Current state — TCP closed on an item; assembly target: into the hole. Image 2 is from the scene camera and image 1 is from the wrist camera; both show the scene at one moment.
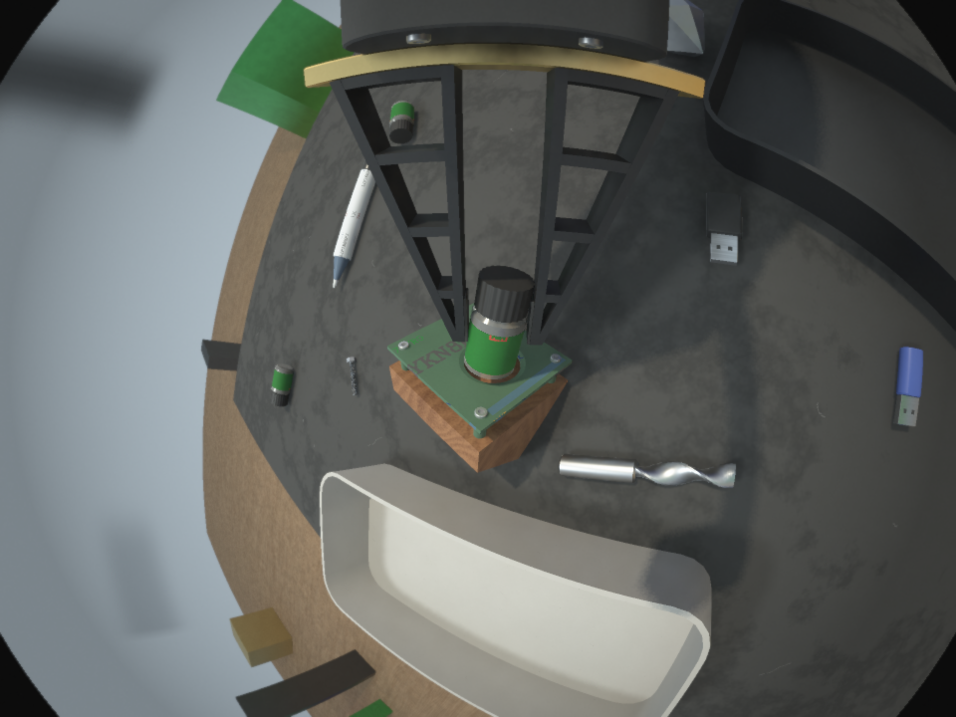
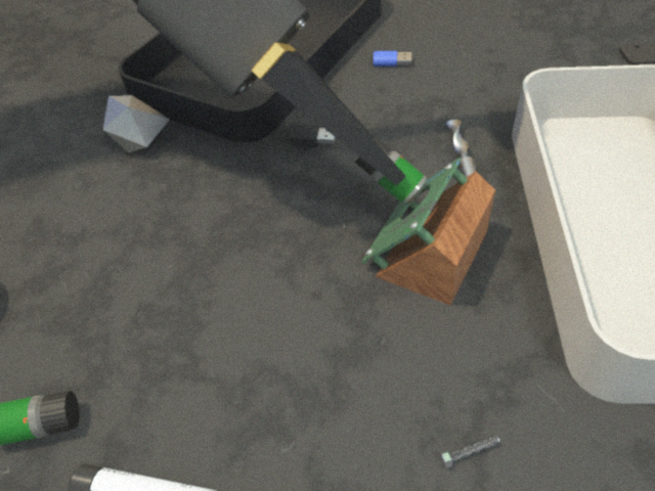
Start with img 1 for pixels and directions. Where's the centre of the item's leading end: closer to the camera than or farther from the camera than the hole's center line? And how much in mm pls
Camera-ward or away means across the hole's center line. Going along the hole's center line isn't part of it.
5.9 mm closer

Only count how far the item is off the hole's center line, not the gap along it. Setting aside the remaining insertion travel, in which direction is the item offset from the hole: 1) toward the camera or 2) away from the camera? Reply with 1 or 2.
1

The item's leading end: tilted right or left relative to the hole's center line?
left

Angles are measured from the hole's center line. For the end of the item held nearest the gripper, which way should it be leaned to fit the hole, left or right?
left

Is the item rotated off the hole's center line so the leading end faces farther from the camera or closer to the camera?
closer

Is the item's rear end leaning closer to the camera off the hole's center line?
no
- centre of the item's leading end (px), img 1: [488, 365]
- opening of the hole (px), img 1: [492, 360]
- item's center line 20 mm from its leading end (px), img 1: [497, 324]
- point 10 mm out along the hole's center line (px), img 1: [494, 342]
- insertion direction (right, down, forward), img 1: [-0.04, 0.74, 0.67]
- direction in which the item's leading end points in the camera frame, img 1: [-0.14, 0.76, 0.63]
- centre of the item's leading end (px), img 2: [417, 193]
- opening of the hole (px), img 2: [413, 203]
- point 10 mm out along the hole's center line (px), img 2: [401, 191]
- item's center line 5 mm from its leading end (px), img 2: [410, 187]
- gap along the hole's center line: 2.7 mm
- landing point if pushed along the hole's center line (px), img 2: [420, 196]
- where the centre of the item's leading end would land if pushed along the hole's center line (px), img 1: [488, 370]
